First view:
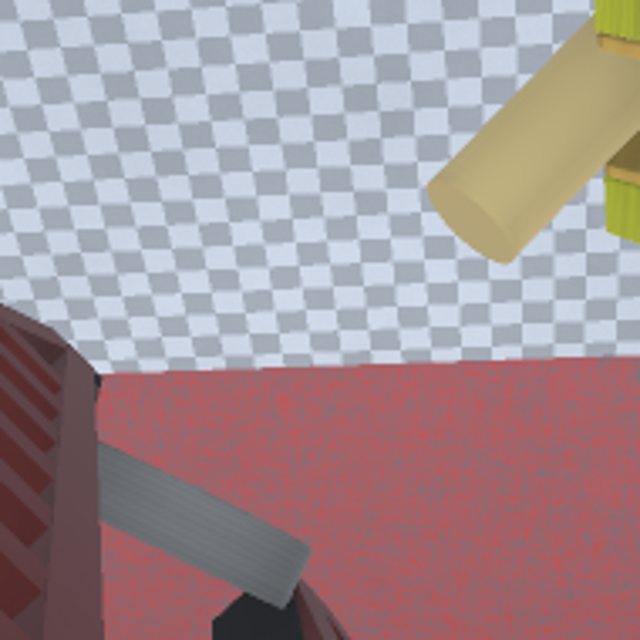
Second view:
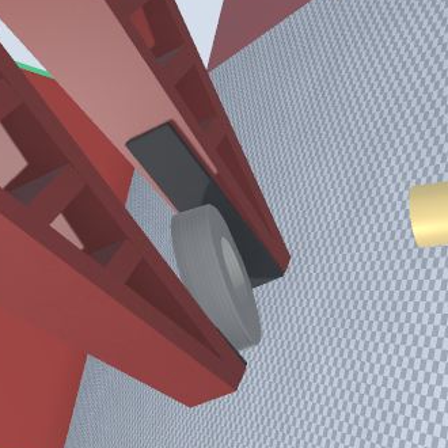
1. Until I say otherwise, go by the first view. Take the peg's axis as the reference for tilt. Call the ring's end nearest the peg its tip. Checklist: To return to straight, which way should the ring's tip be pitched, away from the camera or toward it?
The tip should be pitched 4.4° away from the camera.
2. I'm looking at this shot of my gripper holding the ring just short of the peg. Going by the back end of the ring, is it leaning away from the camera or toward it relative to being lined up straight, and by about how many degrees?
Away from the camera, 4.4°
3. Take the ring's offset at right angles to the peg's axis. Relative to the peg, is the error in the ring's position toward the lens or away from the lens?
Away from the lens
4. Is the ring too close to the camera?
No.
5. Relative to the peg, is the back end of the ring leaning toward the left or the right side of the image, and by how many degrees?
Toward the right side, 18.1 degrees
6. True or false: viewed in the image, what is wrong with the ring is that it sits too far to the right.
False
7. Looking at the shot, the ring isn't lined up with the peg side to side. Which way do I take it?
Right
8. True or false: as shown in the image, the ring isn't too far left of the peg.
False
